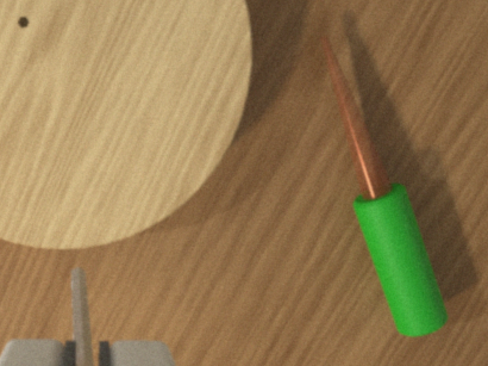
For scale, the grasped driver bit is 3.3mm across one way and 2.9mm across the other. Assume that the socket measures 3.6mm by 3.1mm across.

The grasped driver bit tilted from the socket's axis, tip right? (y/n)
no

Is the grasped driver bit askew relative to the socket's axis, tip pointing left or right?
left

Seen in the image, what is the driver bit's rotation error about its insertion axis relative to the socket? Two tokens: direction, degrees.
anticlockwise 23.0

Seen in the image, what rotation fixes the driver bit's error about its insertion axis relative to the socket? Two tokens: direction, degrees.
clockwise 23.0

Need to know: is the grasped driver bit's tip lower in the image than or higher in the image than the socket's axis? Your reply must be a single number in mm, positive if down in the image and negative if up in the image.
51.4

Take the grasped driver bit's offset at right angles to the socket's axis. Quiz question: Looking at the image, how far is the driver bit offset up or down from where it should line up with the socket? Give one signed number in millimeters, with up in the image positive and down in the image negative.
-51.4 mm

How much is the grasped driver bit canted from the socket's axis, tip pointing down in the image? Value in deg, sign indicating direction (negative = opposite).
-1.0

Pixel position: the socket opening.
(23, 22)

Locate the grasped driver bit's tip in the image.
(78, 274)

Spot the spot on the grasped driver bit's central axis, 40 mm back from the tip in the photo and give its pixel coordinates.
(82, 349)

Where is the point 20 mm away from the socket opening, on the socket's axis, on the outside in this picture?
(17, 20)

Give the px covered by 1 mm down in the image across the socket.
3.6

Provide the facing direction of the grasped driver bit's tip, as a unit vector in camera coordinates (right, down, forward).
[-0.05, -0.31, 0.95]

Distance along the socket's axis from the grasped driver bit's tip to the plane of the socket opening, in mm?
Can't tell exactly from nearly end-on: about 77 to 103 mm. A look from the side would settle it.

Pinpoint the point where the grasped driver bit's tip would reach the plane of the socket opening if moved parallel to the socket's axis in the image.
(83, 194)
